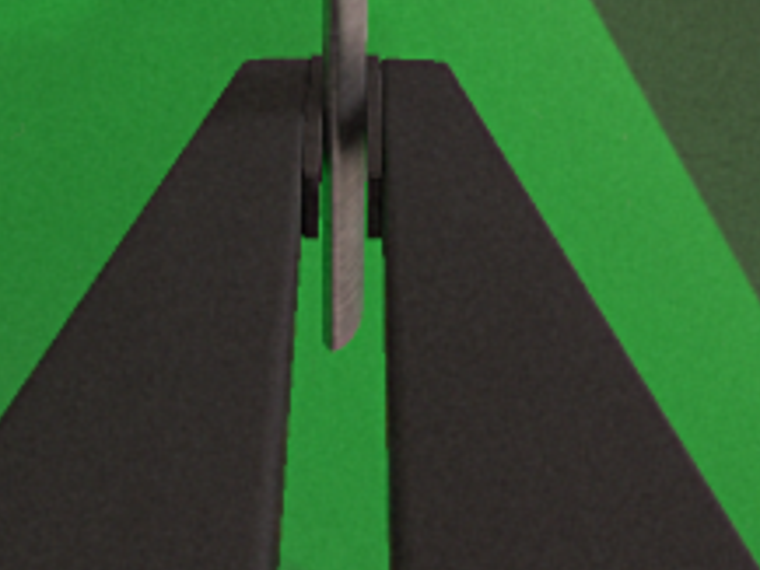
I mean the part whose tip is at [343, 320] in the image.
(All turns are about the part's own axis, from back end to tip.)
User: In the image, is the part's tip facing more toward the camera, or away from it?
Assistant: away
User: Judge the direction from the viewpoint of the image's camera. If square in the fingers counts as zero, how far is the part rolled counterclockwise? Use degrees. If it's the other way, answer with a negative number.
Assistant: -15
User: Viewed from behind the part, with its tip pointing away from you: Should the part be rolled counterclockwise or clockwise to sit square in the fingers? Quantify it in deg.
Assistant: 15 deg counterclockwise
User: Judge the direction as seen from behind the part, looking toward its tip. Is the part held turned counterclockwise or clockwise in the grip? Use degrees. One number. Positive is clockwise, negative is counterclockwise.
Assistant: 15
